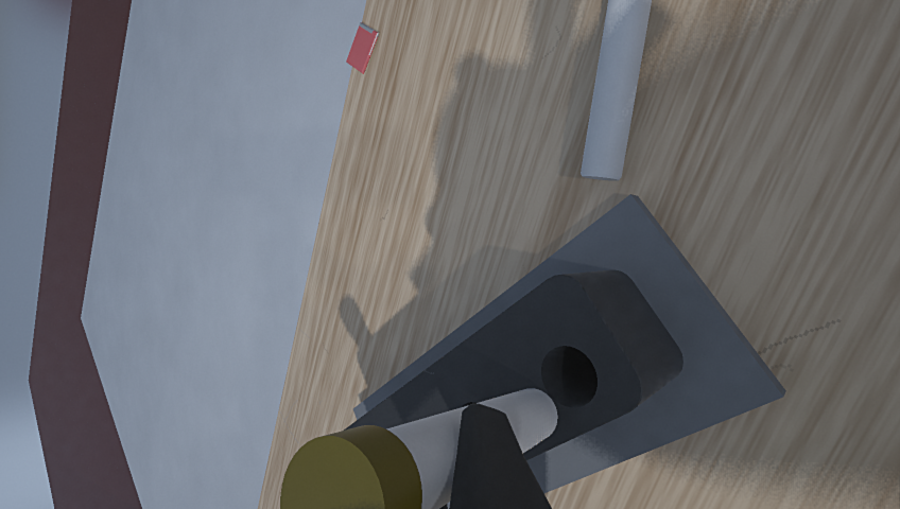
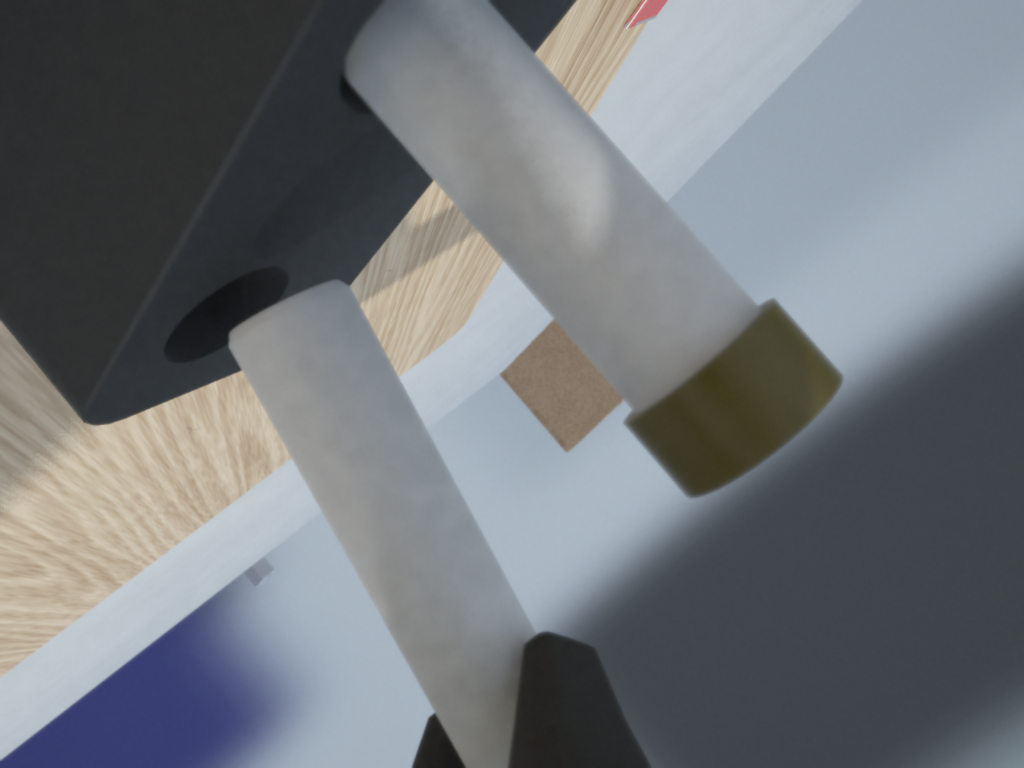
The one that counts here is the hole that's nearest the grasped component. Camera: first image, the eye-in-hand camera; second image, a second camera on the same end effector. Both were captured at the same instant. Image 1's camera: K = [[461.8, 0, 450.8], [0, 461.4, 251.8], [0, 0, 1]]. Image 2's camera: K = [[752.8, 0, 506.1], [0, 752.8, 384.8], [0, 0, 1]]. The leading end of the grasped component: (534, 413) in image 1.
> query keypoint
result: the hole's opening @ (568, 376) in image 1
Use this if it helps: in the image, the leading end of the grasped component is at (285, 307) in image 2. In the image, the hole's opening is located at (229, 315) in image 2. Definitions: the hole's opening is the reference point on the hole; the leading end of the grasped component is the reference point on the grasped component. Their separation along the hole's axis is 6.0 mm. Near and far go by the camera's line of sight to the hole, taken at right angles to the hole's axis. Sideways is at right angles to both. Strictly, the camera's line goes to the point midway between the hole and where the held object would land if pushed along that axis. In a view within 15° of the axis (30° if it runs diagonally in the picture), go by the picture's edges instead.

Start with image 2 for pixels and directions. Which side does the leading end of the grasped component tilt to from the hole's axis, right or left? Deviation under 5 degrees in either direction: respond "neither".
Right
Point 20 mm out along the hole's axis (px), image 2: (352, 463)
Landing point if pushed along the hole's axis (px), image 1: (546, 407)
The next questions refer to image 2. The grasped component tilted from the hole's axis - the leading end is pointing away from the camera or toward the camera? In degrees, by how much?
Toward, 12.0 degrees
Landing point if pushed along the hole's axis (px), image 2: (244, 258)
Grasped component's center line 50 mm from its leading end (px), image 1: (433, 459)
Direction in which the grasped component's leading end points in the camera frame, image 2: [-0.46, -0.88, -0.12]
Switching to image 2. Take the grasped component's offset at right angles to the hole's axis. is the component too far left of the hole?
no
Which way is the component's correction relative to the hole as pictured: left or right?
Left
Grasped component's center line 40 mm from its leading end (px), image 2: (486, 672)
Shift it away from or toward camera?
Away
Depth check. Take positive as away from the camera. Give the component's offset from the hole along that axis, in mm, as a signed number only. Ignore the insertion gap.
-9.7
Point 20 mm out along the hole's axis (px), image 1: (525, 396)
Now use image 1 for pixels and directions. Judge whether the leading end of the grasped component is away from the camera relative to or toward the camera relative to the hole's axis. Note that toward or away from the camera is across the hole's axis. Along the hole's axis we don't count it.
Away
